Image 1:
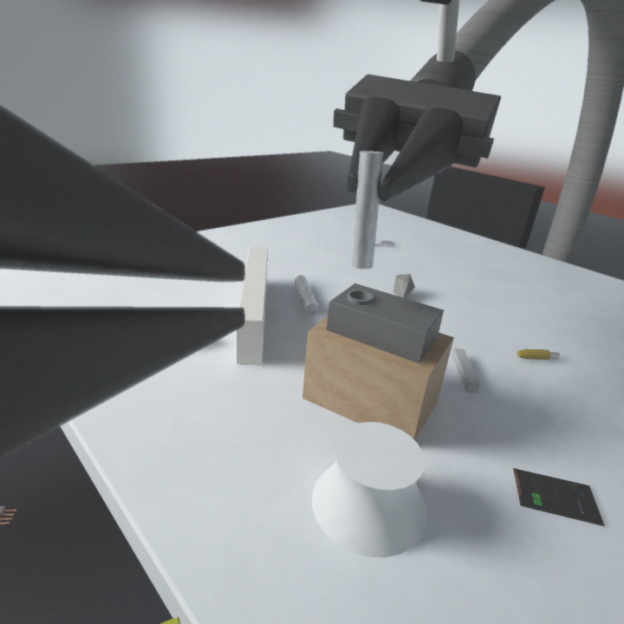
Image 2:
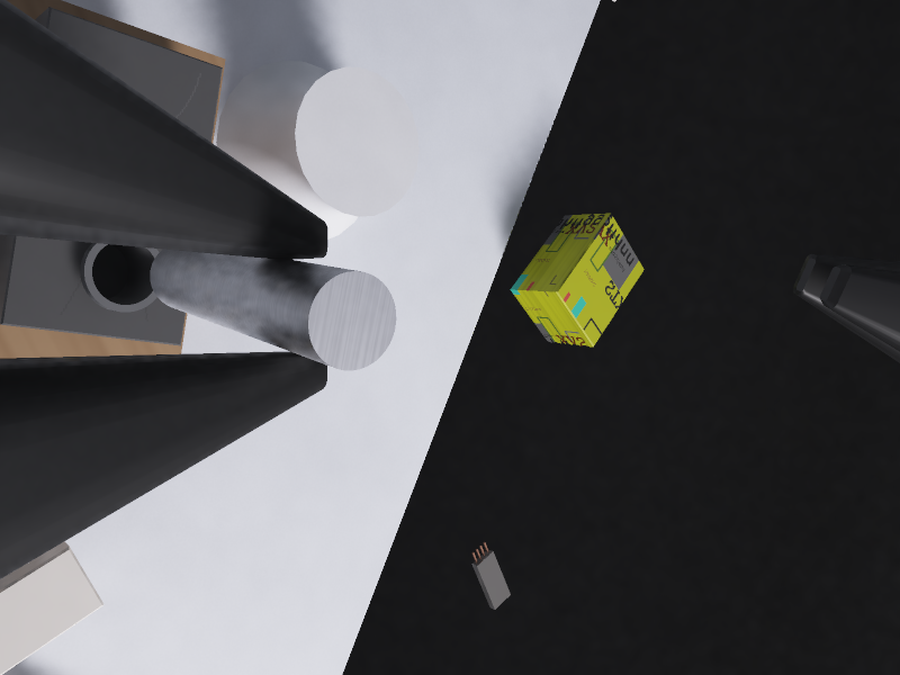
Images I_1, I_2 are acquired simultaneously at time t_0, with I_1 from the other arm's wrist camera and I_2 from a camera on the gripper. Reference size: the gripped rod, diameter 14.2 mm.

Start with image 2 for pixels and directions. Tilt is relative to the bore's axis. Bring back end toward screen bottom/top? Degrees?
Toward screen top, 4.0°
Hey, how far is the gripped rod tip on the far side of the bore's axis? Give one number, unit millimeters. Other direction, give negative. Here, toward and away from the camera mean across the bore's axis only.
4.4
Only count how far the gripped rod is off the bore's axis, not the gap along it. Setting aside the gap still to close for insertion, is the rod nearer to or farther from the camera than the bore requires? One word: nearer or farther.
farther
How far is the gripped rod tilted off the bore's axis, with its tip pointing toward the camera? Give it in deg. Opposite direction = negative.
-2.7
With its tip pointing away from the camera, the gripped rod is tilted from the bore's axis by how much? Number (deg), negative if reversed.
2.7
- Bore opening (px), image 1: (360, 295)
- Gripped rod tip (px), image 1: (362, 265)
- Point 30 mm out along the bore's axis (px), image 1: (365, 254)
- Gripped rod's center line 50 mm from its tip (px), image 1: (368, 188)
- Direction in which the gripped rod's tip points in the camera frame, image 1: [-0.03, 0.92, 0.40]
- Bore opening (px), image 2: (126, 272)
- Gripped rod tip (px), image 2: (184, 276)
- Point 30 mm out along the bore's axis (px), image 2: (175, 275)
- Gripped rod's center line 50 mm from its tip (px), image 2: (287, 303)
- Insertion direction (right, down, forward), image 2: [-0.63, -0.08, 0.77]
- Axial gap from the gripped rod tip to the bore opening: 23.6 mm
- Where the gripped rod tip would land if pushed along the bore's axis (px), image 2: (145, 273)
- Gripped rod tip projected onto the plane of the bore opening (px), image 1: (358, 297)
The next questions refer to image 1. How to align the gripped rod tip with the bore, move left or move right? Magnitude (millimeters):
Right, 1.2 mm
